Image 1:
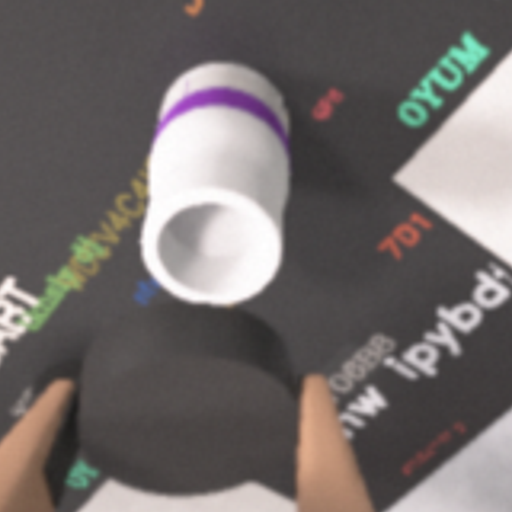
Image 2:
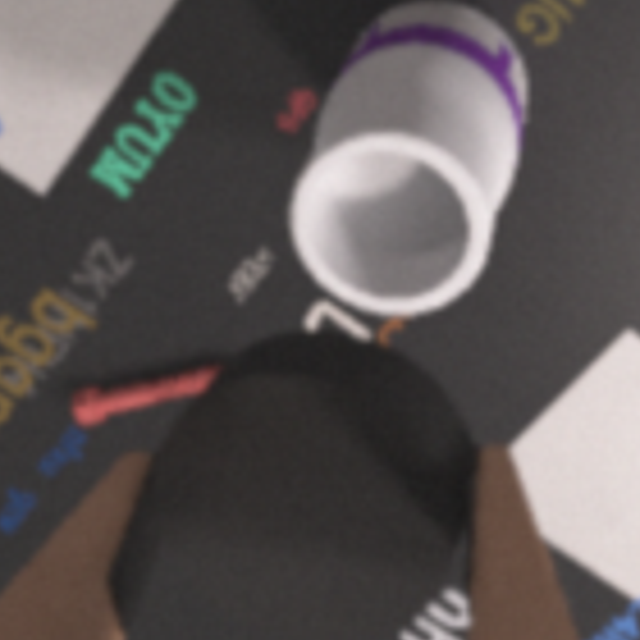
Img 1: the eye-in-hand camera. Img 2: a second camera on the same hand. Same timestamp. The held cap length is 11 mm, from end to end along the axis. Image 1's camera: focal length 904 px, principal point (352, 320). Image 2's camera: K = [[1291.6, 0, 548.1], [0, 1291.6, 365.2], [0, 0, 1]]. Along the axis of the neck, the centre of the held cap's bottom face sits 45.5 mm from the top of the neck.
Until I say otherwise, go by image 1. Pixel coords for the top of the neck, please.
(212, 250)

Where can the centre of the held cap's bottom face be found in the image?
(189, 375)

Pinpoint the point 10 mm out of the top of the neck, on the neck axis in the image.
(209, 279)

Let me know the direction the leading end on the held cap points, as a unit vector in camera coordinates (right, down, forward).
[-0.16, -0.69, 0.71]

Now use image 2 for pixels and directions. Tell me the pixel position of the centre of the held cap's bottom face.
(334, 461)

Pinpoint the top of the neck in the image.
(389, 227)

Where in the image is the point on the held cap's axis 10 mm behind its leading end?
(307, 508)

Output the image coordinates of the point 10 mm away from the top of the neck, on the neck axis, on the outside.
(377, 260)

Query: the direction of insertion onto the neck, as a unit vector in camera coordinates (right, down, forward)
[0.04, -0.51, 0.86]

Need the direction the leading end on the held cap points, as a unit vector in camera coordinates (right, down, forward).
[0.13, -0.42, 0.90]

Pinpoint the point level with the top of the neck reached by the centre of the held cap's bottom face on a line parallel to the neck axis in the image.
(394, 273)

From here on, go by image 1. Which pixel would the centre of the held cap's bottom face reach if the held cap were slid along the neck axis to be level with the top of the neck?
(207, 220)

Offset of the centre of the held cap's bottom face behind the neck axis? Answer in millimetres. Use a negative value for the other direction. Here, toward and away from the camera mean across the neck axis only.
-6.9

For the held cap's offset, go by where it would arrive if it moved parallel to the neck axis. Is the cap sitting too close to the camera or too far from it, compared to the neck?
Too close

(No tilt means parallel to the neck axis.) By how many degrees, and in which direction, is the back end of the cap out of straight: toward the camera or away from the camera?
5°, away from the camera

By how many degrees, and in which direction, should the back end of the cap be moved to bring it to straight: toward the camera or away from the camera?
5°, toward the camera

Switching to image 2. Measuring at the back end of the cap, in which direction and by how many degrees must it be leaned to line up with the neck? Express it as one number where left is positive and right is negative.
-7°

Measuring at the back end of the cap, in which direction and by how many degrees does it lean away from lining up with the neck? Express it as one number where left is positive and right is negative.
+7°
